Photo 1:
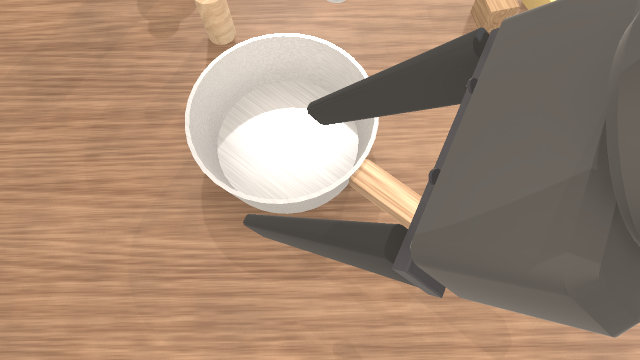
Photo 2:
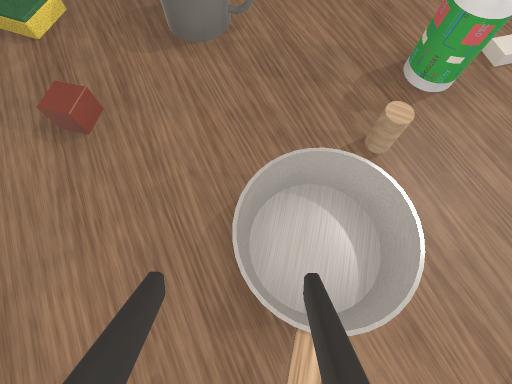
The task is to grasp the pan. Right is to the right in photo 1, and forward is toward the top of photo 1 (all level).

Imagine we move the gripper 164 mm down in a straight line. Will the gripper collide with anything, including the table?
Yes
